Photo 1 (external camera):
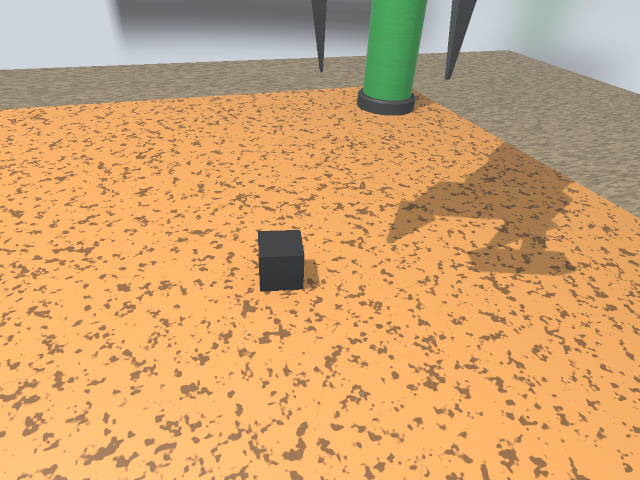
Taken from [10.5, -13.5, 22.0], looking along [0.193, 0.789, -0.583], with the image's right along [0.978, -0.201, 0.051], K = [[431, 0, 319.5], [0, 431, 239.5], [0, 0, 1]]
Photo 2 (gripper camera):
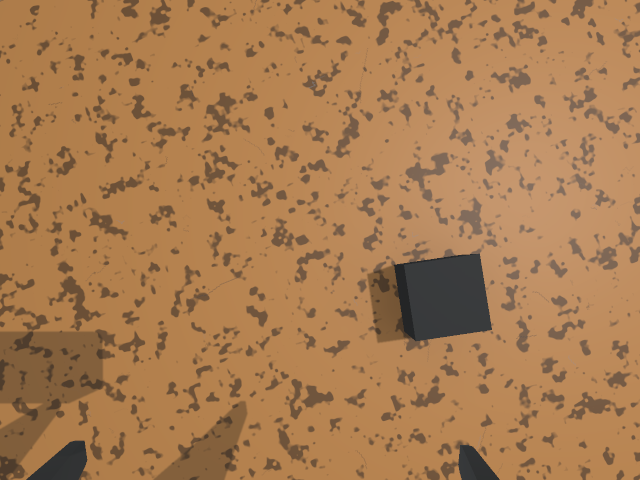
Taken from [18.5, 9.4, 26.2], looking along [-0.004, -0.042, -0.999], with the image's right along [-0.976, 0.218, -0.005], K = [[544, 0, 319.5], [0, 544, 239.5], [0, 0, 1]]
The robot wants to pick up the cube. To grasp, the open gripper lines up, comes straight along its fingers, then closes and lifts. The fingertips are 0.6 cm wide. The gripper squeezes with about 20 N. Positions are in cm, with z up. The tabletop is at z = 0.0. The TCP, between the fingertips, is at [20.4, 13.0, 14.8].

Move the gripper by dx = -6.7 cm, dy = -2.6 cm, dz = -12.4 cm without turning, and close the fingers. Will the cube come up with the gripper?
Yes

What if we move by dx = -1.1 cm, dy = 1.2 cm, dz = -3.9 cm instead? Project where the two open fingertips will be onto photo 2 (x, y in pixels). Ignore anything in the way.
[194, 435] and [472, 438]
